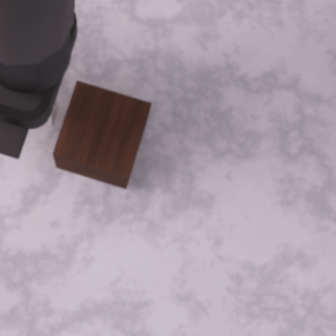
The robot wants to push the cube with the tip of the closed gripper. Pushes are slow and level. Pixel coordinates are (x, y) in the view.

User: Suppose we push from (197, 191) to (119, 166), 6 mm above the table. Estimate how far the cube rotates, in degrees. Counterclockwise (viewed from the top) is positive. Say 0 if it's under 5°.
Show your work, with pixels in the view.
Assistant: In the view, it goes mostly left.
The center of mass is at (102, 136). Projected to the push's height, it's at (102, 142).
The push's line passes below the center of mass.
Pushing left, below the center of mass, turns it clockwise.
Answer: -11
